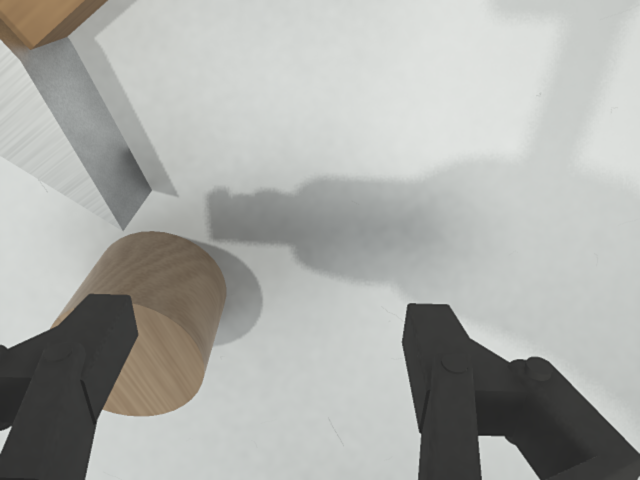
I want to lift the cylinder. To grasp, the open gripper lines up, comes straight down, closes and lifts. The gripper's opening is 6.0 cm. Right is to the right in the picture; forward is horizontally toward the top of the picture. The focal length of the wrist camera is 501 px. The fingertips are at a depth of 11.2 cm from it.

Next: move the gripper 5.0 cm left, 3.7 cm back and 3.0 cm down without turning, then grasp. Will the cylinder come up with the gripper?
Yes.

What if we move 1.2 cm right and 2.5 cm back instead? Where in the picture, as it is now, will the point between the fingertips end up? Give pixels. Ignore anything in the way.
(324, 400)

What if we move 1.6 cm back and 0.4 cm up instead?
(271, 384)

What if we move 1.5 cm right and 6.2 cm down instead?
(334, 198)
